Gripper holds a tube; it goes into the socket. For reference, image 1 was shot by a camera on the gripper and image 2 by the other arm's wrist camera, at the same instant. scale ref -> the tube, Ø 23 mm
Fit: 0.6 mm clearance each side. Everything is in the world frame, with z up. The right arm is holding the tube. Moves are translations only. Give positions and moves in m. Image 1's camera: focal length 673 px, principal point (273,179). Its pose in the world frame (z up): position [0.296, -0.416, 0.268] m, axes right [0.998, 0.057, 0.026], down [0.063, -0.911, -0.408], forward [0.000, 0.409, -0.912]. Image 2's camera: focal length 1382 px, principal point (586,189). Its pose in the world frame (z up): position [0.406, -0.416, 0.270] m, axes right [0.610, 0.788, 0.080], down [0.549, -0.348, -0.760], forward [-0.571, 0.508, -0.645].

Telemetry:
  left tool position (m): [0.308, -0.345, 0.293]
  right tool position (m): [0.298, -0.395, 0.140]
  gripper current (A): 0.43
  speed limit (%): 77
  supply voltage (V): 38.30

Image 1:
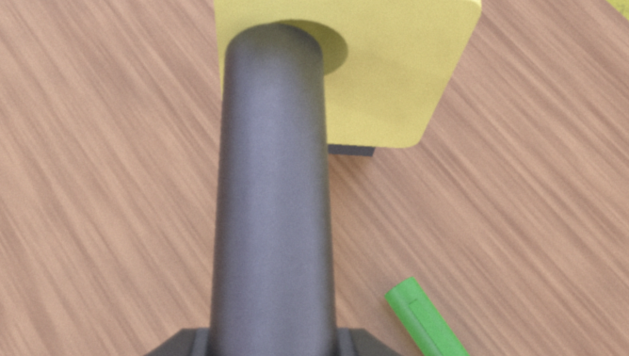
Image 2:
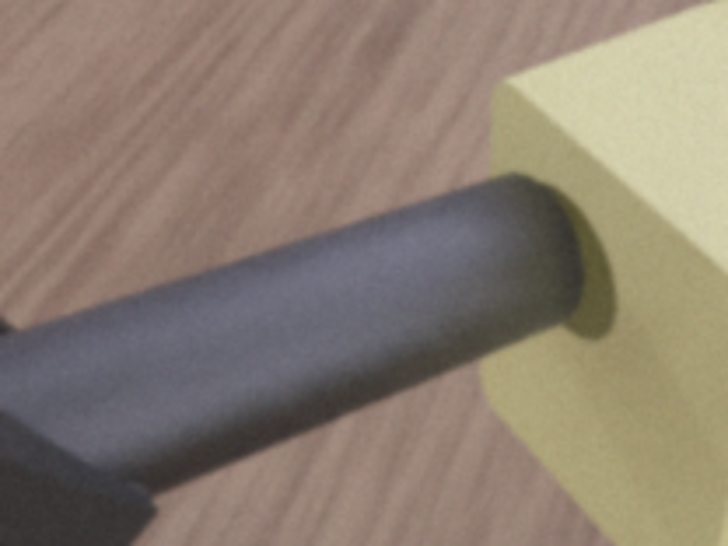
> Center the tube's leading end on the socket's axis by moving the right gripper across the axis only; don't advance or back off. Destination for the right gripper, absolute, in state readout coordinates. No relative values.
[0.303, -0.395, 0.141]
